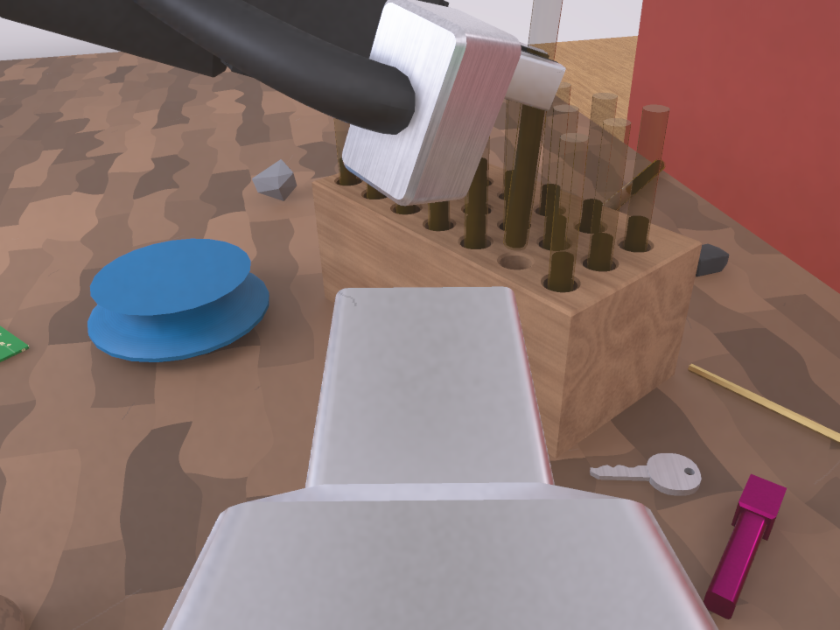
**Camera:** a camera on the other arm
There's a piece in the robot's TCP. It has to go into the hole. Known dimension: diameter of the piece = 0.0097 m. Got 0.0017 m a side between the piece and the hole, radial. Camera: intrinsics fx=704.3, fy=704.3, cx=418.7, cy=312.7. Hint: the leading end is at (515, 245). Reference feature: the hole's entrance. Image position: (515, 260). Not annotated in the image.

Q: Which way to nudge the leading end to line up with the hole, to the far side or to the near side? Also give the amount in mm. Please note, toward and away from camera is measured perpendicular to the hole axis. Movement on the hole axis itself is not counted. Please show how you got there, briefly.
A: Leading end at (515, 245), hole at (515, 260)
Gap along the axis ≈ 6.9 mm
Pushed straight in, it lands at (514, 260)
Its miss has a component of 0.2 px to the near side
Scale that way ≈ 1.17 px/mm
Offset = 0.2 / 1.17 = 0.2 mm
Answer: Far side, 0.2 mm
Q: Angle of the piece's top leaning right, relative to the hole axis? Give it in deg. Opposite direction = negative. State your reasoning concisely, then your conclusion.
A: Leading end at (515, 245)
50 mm back along its center line: (531, 123)
If it were straight, that would be at (521, 122)
The difference has a component of 10.1 px right
At about 2.78 px/mm, that's 10.1 / 2.78 = 3.6 mm
Its top leans asin(3.6 / 50) = 4° that way, so its leading end points left
Answer: +4
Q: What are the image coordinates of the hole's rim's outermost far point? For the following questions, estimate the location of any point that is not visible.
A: (516, 253)
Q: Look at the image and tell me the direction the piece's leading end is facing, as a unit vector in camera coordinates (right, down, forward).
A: [-0.05, 0.84, 0.54]
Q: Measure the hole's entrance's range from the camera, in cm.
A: 29.0 cm
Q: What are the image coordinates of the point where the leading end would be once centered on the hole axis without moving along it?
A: (516, 245)
